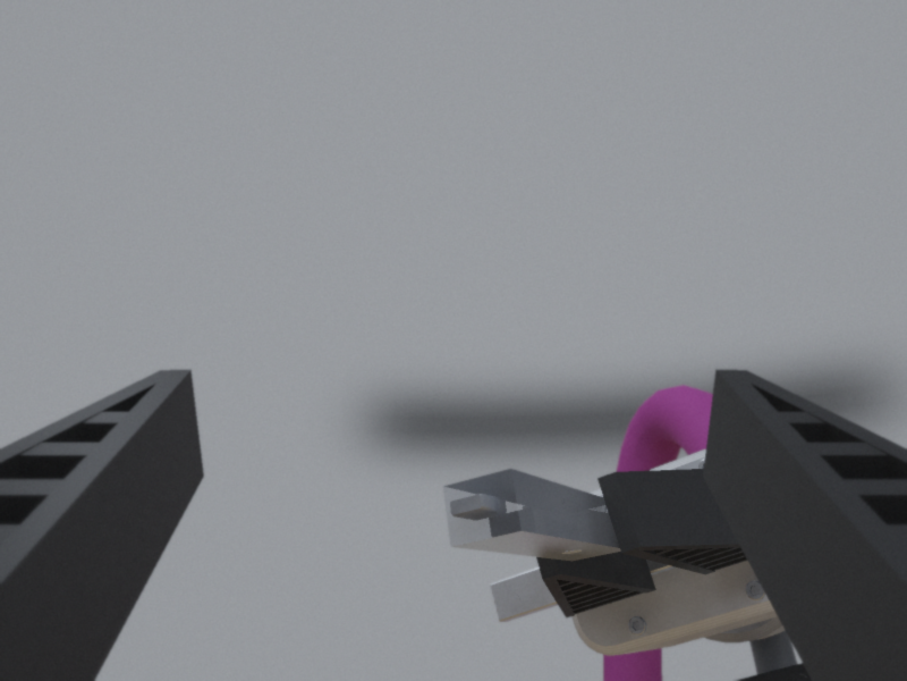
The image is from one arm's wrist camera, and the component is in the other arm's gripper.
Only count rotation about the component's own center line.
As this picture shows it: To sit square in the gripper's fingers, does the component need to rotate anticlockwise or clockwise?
anticlockwise
